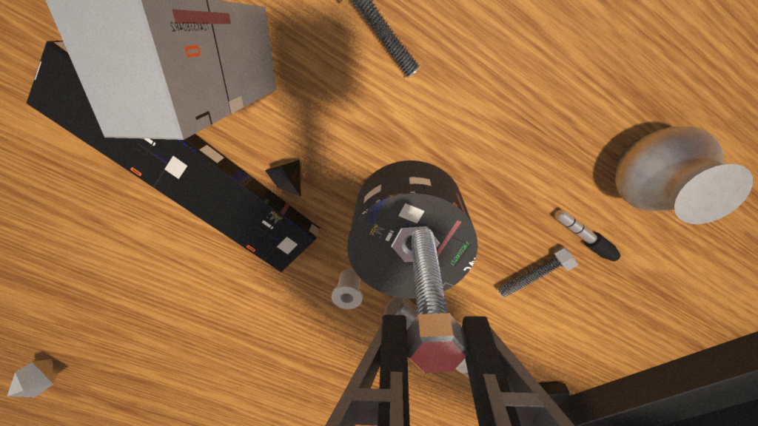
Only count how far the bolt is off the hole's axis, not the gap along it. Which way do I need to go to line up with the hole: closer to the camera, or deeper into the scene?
Deeper into the scene.
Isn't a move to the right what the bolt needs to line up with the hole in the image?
No
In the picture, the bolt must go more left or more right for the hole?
More left
